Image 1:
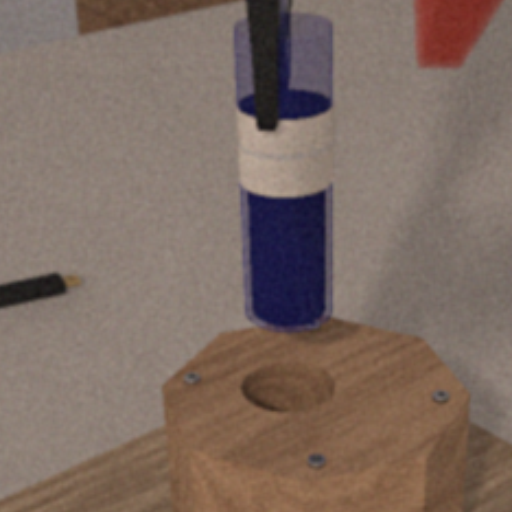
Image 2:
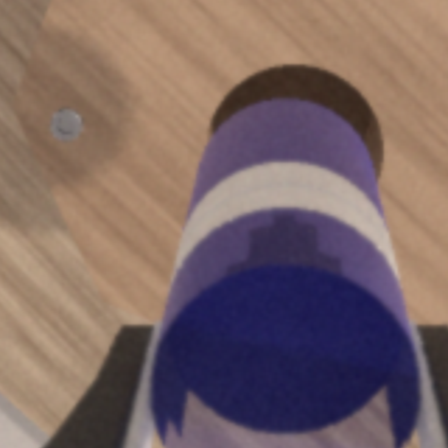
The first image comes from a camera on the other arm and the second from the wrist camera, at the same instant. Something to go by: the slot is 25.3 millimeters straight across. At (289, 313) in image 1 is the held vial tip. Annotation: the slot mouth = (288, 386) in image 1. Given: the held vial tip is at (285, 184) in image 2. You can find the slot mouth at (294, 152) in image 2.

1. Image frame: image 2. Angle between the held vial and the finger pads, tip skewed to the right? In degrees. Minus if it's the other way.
0
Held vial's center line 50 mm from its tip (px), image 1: (285, 130)
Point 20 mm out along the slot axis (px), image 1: (286, 321)
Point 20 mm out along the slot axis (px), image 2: (295, 185)
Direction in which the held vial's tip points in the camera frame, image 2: [0.00, -0.17, 0.99]
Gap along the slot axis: 21.6 mm
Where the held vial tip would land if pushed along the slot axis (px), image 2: (285, 149)
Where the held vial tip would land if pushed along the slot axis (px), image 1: (290, 384)
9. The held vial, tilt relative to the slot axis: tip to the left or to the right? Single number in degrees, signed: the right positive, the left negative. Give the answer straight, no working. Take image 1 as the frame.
0
